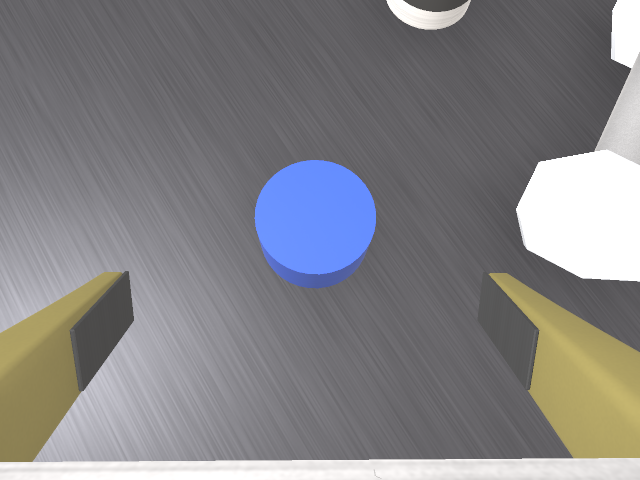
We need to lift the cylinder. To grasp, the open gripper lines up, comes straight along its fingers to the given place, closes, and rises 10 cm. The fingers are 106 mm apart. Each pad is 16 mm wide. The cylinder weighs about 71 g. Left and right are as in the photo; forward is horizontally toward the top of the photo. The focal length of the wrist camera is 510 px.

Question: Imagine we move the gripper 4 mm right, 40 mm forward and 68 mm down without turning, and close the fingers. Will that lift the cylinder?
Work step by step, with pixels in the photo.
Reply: Open fingertips: (200, 238) and (432, 239)
Their height above the table: 34 mm
Way in: clear.
The fingers overlap it by 1 mm from their tips.
They meet a corner or a slope.
That's too steep for friction to hold.
Answer: No.

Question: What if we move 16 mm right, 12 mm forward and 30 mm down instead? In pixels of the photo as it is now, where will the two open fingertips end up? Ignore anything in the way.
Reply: (205, 278) and (491, 279)

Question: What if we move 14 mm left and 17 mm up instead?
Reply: (58, 283) and (448, 284)

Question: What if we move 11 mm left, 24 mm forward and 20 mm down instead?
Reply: (127, 241) and (425, 242)

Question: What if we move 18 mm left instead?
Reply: (70, 295) and (420, 296)
